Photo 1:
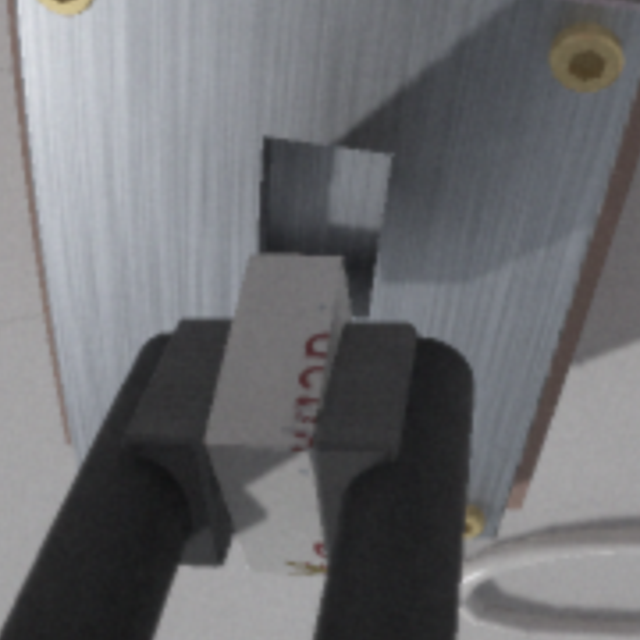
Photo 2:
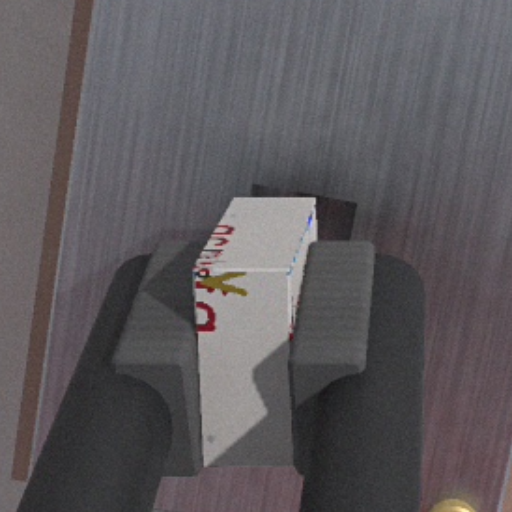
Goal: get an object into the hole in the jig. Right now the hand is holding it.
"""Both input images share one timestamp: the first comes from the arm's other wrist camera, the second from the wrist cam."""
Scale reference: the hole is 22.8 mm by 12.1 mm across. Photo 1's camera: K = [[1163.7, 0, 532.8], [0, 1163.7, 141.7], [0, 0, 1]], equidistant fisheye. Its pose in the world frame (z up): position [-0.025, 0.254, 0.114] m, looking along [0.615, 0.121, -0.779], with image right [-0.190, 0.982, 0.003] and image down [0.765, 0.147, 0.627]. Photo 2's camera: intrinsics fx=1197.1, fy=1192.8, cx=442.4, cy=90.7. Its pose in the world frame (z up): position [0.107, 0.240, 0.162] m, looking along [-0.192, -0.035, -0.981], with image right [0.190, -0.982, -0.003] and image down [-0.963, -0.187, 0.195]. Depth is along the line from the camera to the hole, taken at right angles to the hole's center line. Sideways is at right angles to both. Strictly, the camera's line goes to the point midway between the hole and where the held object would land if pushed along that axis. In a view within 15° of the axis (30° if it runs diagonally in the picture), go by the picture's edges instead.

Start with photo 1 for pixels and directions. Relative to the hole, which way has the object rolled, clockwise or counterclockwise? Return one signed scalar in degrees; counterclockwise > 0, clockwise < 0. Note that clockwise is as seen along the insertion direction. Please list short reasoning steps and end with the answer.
Across its leading end, its midline runs from (266,325) to (354,327)
Matched to the hole, that would run from (265,319) to (354,332)
So it's rolled about 11° counterclockwise
Answer: 11
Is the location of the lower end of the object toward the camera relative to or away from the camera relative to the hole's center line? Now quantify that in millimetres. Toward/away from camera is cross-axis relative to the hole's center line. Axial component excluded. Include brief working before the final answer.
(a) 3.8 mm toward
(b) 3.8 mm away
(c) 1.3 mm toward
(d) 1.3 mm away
Photo 1: leading end at (309,326), hole at (318,233)
Photo 2: leading end at (277,282), hole at (288,286)
Let g be the gap along the axis, d the offset away from photo 1's camera, and s the offset to the right in photo 1
s ≈ 0.8 mm
In photo 1 it looks 8.9 mm out along the axis: 0.7 g + 0.71 d = 8.9
In photo 2 it looks -0.1 mm out along the axis: 0.37 g - 0.92 d + 0.09 s = -0.1
Solving: g = 8.9 mm, d = 3.8 mm
Answer: b
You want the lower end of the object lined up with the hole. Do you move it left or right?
left
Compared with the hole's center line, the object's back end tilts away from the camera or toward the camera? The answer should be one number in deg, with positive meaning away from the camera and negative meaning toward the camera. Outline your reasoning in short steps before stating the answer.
If it were straight, the object would be seen about 49° from end-on
It's seen about 48° from end-on
Its back end leans 49 - 48 = 1° toward the camera, so its leading end points away from the camera
Answer: -1
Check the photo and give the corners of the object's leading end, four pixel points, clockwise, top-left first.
(249,252), (343,253), (364,391), (281,389)
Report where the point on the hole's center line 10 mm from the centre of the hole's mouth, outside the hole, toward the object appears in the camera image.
(304,307)
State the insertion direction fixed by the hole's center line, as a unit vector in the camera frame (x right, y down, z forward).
[0.00, -0.63, 0.78]
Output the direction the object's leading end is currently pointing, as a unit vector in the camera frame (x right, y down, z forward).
[0.00, -0.62, 0.79]
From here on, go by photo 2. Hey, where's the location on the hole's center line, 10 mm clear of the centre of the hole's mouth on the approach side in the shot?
(275,319)
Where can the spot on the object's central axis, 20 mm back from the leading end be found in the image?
(247,361)
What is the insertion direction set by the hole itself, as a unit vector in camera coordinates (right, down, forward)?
[0.00, -0.20, 0.98]
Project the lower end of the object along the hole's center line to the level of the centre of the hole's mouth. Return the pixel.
(288,255)
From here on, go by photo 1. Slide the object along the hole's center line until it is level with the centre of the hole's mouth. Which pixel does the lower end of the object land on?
(321,261)
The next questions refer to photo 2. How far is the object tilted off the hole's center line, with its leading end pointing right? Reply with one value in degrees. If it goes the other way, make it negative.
0
